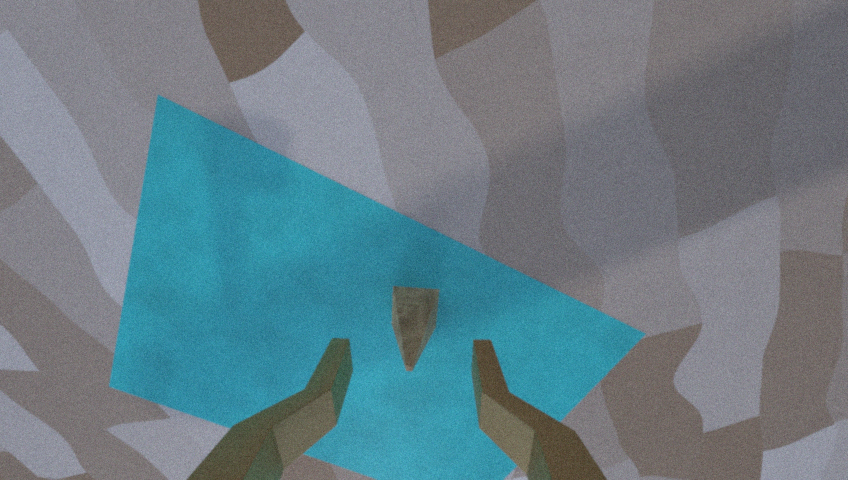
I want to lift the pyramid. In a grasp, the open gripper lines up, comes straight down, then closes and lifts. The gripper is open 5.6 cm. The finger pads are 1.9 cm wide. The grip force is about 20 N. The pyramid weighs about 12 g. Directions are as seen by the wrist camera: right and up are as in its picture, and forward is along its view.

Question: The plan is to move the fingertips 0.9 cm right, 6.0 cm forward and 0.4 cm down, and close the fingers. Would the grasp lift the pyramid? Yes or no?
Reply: Yes

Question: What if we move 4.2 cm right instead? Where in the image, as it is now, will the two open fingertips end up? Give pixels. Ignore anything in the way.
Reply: (441, 355) and (563, 356)

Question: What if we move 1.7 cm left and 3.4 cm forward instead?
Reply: (334, 333) and (432, 334)
